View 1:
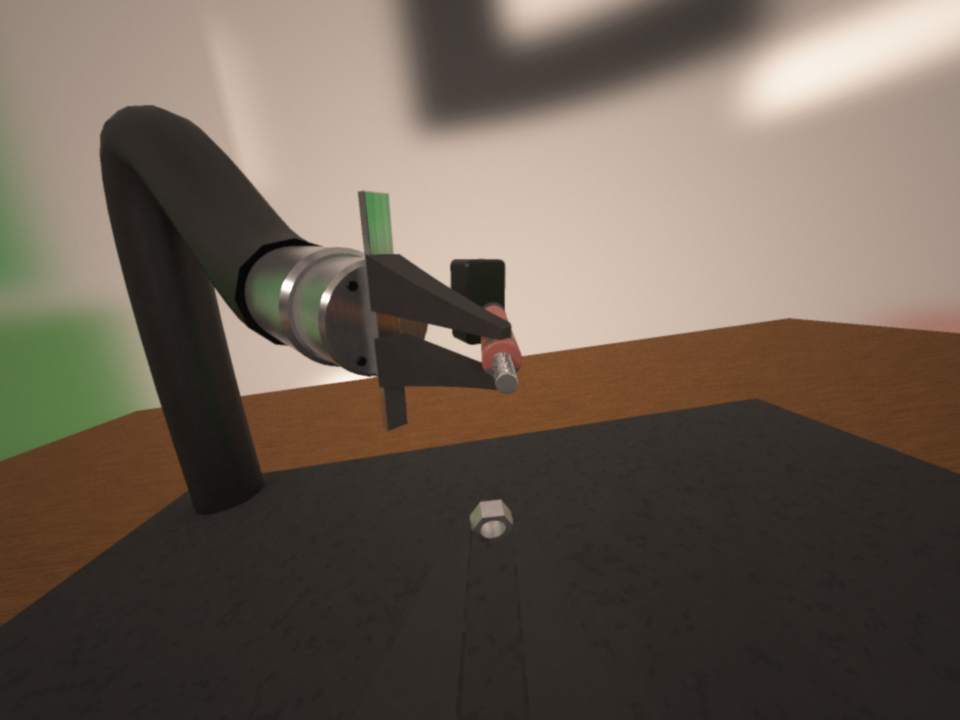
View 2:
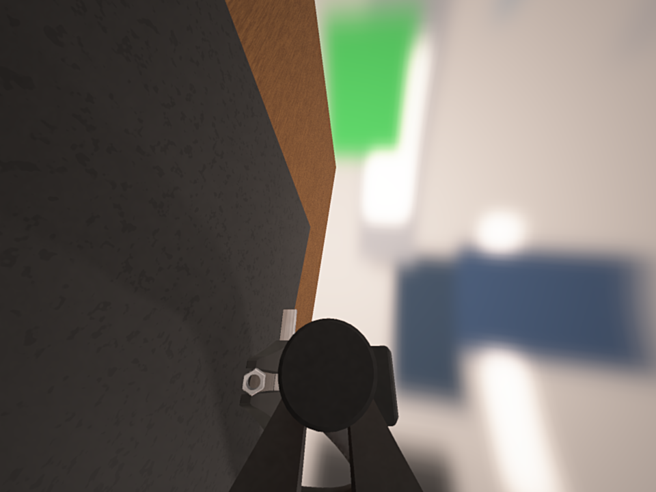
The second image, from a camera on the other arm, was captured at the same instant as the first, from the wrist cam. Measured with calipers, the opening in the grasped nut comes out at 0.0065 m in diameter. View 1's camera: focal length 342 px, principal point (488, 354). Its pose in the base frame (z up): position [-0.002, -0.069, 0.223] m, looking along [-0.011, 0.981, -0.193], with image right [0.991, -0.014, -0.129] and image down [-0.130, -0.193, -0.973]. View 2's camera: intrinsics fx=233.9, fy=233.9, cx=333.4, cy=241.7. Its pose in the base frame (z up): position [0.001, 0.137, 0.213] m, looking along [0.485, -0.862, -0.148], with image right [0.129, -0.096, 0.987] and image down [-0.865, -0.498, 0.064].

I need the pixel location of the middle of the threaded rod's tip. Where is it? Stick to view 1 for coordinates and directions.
(506, 383)

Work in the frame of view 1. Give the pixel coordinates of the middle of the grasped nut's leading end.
(490, 512)

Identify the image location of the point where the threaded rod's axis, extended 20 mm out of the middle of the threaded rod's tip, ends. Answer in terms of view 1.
(514, 423)

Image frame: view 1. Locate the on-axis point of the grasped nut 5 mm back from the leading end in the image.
(492, 529)

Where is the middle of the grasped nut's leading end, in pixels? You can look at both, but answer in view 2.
(253, 382)

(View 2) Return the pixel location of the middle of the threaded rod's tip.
(327, 371)

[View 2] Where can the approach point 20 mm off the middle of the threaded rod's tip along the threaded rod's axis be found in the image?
(327, 371)

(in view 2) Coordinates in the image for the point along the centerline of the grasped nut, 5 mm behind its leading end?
(254, 380)

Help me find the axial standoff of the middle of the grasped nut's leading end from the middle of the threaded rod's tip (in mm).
5.9 mm

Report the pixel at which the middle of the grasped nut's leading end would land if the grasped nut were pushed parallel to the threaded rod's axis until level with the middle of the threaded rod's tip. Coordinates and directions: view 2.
(249, 382)

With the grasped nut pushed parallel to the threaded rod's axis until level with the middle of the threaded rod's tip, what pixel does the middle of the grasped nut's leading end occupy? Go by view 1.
(489, 497)

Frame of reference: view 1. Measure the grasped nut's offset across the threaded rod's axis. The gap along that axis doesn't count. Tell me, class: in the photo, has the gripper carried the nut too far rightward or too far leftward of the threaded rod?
It has carried it too far leftward.

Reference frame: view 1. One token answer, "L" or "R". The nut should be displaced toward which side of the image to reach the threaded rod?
R

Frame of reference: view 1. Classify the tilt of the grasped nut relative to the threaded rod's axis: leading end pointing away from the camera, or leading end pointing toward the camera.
toward

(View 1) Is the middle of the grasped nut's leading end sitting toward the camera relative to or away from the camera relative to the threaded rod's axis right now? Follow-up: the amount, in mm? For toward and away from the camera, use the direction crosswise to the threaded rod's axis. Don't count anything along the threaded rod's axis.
away, 34.4 mm

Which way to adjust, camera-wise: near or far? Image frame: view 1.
Near.

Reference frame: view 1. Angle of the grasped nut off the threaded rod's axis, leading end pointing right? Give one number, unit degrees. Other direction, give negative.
-5

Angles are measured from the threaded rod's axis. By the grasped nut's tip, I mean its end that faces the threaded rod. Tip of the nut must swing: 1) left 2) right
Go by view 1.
2

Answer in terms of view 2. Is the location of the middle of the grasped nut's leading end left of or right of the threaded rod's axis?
left

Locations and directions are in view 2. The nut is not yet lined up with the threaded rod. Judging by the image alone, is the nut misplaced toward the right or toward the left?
Toward the left

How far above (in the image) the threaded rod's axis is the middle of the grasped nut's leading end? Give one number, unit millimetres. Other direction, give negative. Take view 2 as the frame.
-4.3
